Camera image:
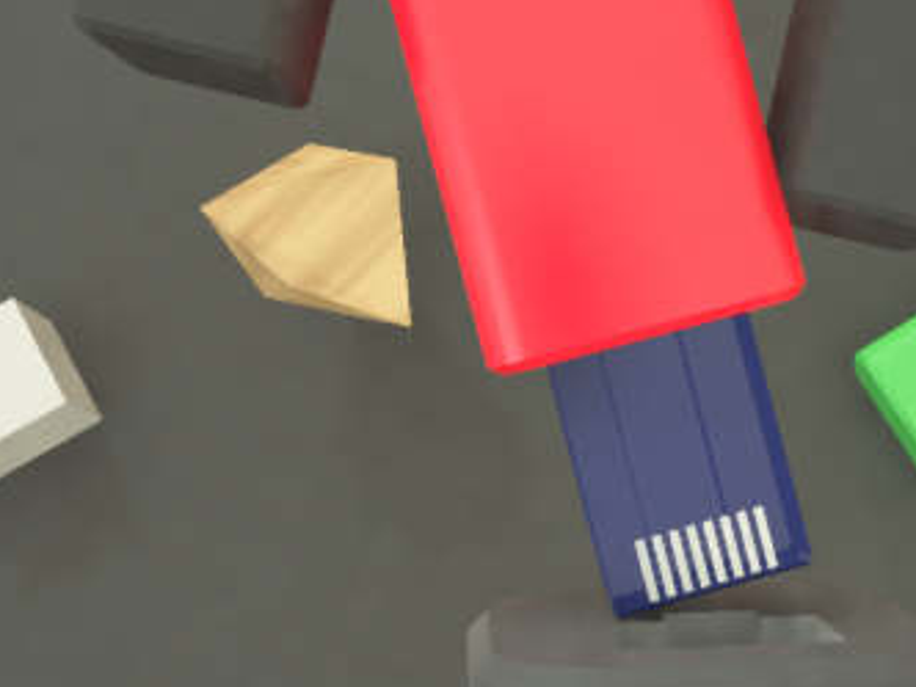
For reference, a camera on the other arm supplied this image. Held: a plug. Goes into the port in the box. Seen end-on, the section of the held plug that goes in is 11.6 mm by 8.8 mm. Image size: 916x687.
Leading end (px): (708, 581)
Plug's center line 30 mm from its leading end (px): (576, 83)
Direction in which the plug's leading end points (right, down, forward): [0.25, 0.97, 0.02]
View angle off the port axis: 78°
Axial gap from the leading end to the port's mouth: 0.0022 m
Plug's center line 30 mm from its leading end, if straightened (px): (698, 68)
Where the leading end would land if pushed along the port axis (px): (708, 618)
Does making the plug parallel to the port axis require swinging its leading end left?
Yes
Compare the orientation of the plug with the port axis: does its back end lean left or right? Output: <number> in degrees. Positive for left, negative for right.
14
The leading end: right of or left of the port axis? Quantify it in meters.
Left, 0.0008 m
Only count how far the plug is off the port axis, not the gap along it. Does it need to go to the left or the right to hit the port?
right
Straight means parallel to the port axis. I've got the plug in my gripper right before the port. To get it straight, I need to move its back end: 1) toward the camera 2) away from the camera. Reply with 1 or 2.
2
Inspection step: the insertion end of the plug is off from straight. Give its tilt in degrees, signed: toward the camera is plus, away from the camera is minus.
-2°
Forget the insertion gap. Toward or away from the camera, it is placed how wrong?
Too far away from the camera
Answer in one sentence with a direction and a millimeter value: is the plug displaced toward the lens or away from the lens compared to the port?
It is displaced 3.8 mm away from the lens.
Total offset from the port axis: 0.0039 m
